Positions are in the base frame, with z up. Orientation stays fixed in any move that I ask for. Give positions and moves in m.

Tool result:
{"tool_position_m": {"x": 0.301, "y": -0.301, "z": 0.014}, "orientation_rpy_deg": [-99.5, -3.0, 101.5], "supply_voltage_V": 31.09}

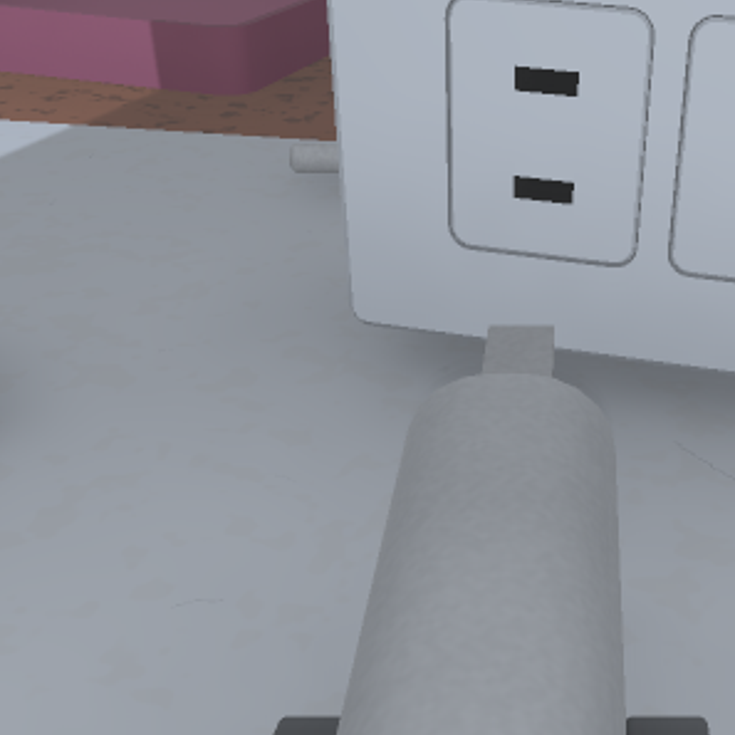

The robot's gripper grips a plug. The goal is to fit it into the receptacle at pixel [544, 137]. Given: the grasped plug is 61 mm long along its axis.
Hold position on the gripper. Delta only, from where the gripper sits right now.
{"x": 0.000, "y": 0.000, "z": 0.000}
